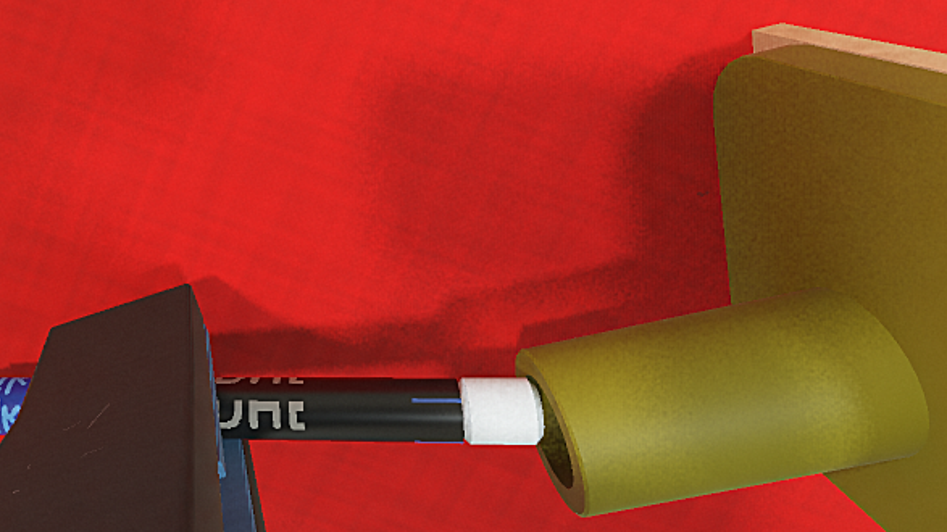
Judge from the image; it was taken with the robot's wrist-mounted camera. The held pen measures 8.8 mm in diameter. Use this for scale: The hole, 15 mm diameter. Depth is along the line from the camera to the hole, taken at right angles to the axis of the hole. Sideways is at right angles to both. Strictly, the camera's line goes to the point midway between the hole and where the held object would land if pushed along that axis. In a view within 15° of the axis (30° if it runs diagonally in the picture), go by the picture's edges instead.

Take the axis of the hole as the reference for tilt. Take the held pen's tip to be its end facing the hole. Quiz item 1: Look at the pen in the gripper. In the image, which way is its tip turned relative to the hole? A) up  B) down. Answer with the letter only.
B

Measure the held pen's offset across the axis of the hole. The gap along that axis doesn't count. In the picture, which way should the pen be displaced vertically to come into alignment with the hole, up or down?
Down

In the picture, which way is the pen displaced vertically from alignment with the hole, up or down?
Up

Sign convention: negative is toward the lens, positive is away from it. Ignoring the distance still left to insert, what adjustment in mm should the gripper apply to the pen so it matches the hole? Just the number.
2.1

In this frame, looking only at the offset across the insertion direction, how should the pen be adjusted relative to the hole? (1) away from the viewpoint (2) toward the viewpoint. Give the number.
1
